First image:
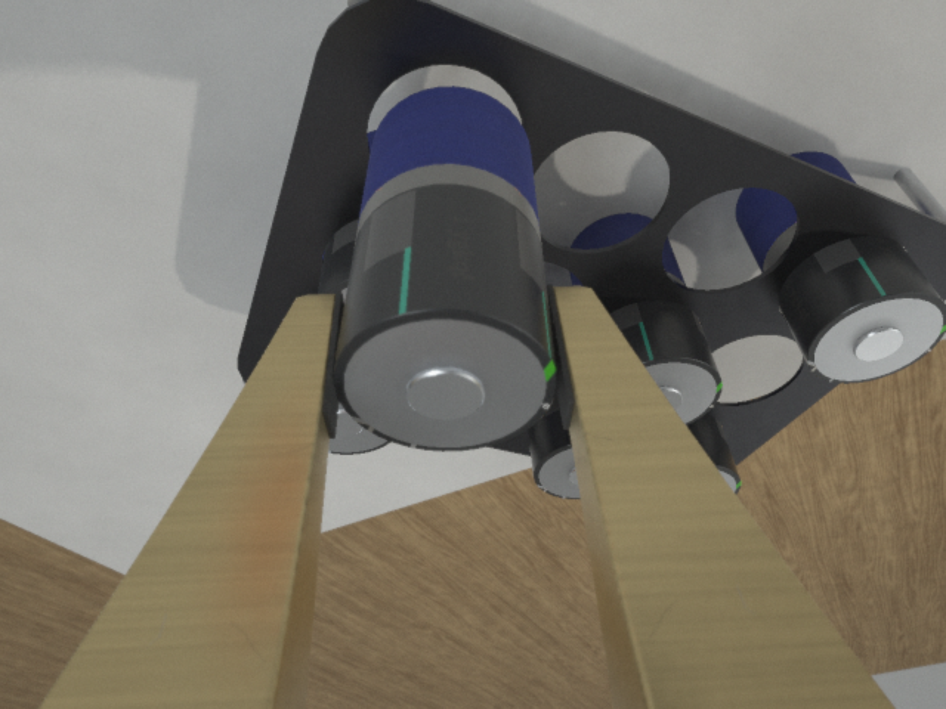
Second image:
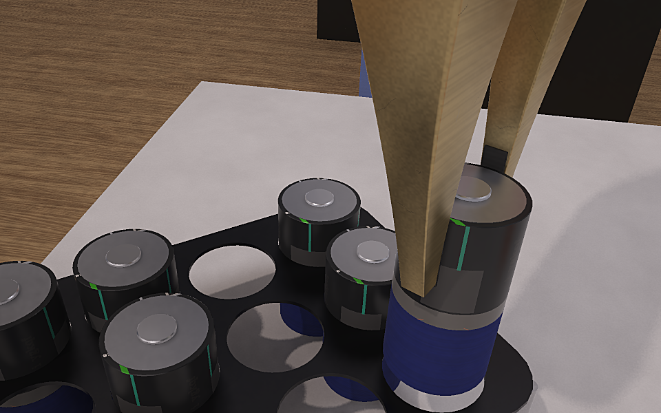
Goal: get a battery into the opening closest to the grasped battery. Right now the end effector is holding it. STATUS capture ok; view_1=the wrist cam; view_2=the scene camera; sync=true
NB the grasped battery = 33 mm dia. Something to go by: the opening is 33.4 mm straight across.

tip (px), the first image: [451, 161]
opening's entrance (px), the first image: [445, 141]
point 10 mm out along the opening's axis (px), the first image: [446, 167]
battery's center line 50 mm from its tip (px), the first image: [446, 336]
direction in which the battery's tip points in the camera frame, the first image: [-0.01, -0.75, 0.66]
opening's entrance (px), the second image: [433, 368]
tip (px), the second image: [434, 354]
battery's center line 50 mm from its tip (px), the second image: [461, 225]
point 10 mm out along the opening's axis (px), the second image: [437, 347]
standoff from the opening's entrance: 8 mm
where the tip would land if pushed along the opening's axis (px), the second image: [431, 370]
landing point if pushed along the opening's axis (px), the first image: [450, 142]
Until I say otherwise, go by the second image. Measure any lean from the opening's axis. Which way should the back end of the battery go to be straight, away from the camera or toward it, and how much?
Toward the camera, 2 degrees.
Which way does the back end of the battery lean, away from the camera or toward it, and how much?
Away from the camera, 2 degrees.
